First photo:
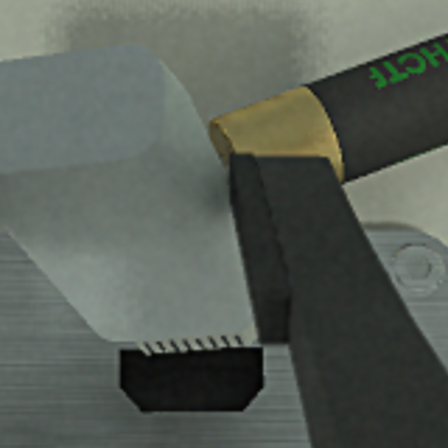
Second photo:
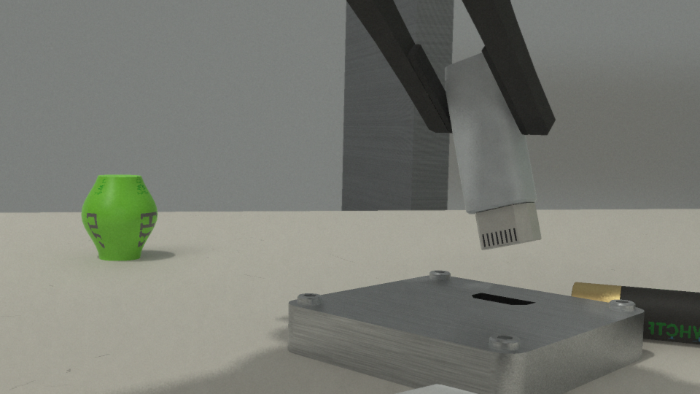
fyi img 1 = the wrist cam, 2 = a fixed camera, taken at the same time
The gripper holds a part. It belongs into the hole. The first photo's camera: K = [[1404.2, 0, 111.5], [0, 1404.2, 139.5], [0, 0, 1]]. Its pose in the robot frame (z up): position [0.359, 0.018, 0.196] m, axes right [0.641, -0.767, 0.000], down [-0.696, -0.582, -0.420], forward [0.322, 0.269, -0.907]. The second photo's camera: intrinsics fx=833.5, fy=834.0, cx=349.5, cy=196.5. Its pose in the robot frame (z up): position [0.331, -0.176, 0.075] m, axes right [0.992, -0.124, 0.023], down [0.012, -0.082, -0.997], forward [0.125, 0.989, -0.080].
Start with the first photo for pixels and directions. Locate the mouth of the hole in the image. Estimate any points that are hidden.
[191, 379]
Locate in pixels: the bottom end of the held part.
[197, 319]
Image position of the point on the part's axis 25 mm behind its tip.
[142, 235]
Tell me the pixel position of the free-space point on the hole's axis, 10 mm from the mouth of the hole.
[195, 356]
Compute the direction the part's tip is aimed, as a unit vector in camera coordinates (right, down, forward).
[0.27, 0.43, 0.86]
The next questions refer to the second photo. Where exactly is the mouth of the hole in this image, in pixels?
[500, 299]
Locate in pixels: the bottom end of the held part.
[508, 245]
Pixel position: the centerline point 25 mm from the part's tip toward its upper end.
[492, 155]
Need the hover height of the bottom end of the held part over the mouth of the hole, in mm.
14.5 mm
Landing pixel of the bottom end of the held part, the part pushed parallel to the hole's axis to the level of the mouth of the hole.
[506, 298]
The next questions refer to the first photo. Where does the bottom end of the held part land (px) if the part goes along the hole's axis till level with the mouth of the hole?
[190, 355]
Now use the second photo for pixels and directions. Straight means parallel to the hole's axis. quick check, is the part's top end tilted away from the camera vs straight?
yes
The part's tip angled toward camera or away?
toward
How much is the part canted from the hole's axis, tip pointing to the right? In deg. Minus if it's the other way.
12
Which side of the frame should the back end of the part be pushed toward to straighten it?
Right
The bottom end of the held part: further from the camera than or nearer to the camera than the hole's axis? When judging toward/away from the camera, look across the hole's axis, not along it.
further
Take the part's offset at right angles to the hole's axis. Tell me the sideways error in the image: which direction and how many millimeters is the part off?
Right, 1.6 mm
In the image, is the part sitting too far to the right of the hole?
Yes
